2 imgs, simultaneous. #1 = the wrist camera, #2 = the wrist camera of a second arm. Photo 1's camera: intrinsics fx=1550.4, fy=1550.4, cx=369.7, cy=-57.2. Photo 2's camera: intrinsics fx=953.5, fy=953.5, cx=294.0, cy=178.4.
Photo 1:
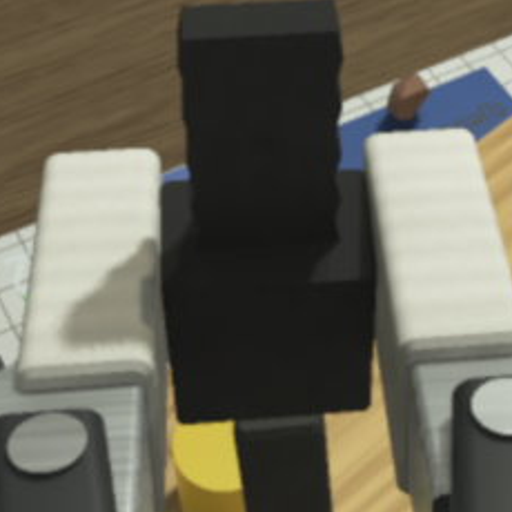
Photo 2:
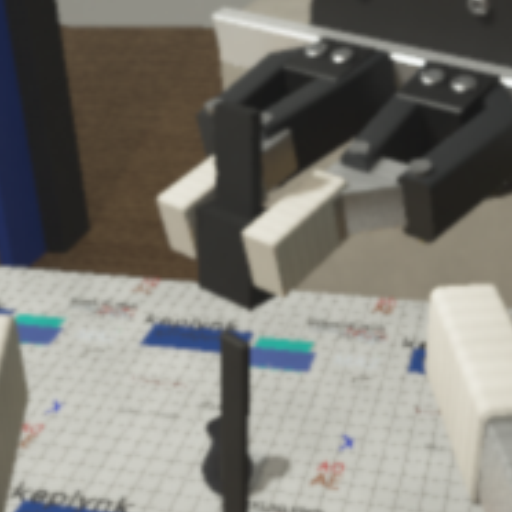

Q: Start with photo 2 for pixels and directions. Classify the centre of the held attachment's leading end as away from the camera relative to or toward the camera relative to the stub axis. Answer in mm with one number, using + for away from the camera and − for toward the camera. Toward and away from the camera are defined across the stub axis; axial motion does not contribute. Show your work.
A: Photo 2: leading end at x=239, y=291, stub at x=234, y=336
Photo 1: leading end at x=271, y=365, stub at x=278, y=420
Let g be the gap along the axis, d the offset away from photo 2's camera, and s the offset to the right in photo 2
s ≈ 1.0 mm
In photo 2 it looks 9.5 mm out along the axis: 0.81 g + 0.58 d = 9.5
In photo 1 it looks 4.4 mm out along the axis: 0.52 g - 0.65 d - 0.55 s = 4.4
Solving: g = 10.9 mm, d = 1.1 mm
=> +1.1
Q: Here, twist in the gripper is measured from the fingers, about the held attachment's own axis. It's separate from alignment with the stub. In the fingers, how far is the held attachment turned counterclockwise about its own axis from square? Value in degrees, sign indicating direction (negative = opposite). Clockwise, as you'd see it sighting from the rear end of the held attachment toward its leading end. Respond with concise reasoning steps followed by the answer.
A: Across its leading end, its midline runs from x=213, y=279 to x=267, y=303
Square in the fingers, that would run from x=213, y=279 to x=267, y=303
So it's rolled about 0°
=> 0
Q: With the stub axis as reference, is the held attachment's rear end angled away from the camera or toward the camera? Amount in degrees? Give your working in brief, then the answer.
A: If it were straight, the held attachment would be seen about 57° from end-on
It's seen about 60° from end-on
Its rear end leans 60 - 57 = 3° away from the camera, so its leading end points toward the camera
=> 3° away
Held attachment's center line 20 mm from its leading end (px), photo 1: x=265, y=216
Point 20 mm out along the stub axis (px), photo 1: x=261, y=282
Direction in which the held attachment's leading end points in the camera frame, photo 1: [-0.02, 0.73, 0.69]
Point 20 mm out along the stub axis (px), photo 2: x=234, y=256
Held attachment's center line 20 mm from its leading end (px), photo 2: x=238, y=204
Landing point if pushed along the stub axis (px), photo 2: x=239, y=333
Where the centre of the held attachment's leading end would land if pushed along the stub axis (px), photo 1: x=280, y=436
